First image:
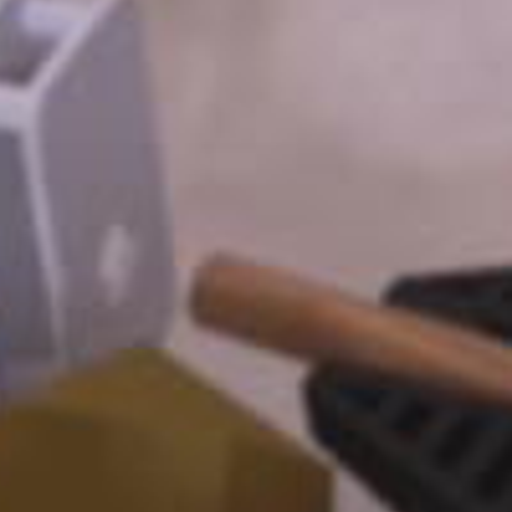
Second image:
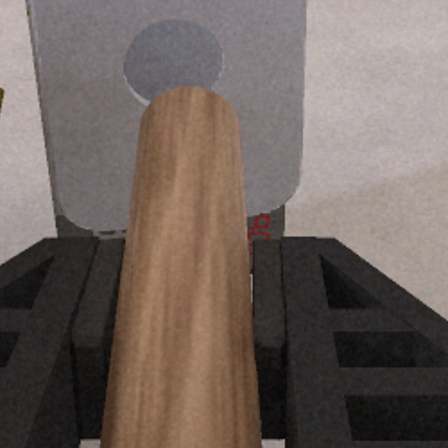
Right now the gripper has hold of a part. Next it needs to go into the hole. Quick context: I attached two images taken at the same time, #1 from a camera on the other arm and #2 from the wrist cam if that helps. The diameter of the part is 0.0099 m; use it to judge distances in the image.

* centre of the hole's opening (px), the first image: (118, 261)
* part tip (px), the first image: (206, 288)
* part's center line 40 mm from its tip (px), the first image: (493, 384)
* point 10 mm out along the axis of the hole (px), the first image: (192, 276)
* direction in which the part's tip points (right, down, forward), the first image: [-0.88, -0.30, 0.37]
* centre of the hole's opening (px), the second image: (174, 67)
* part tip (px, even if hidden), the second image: (189, 129)
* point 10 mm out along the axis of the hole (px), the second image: (186, 106)
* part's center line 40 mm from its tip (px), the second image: (181, 428)
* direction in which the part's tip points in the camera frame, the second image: [-0.04, -0.54, 0.84]
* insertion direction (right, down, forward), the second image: [-0.18, -0.52, 0.84]
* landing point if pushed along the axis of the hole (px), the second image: (175, 81)
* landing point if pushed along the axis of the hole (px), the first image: (120, 271)

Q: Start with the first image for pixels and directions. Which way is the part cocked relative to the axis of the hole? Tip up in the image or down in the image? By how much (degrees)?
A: up, 6.2°

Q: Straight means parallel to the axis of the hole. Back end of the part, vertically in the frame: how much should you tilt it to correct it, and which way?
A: 6.2°, up

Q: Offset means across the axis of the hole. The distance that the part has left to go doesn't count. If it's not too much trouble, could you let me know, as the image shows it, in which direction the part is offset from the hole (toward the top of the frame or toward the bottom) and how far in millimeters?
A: Toward the bottom of the frame, 1.2 mm

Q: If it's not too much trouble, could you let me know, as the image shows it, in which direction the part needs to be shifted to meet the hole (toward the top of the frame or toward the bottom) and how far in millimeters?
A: Toward the top of the frame, 1.2 mm

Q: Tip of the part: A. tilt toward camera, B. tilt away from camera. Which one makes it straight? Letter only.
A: A

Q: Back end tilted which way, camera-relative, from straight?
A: Toward the camera.

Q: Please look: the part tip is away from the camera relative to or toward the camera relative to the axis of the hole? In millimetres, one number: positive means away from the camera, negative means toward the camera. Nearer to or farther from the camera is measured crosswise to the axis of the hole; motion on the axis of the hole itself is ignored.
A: 1.1
